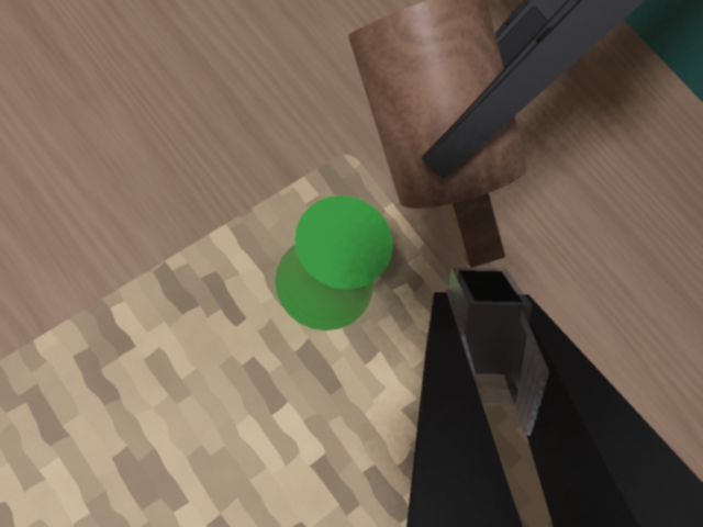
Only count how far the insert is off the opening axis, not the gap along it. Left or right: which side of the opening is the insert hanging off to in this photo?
left
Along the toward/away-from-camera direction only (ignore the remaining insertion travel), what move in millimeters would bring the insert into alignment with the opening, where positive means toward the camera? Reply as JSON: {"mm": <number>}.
{"mm": 9.4}
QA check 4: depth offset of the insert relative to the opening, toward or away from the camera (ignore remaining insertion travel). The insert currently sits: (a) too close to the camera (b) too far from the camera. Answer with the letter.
b
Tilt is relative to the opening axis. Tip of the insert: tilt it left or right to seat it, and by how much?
Left by 21°
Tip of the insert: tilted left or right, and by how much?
Right by 21°
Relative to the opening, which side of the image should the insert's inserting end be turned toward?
Left
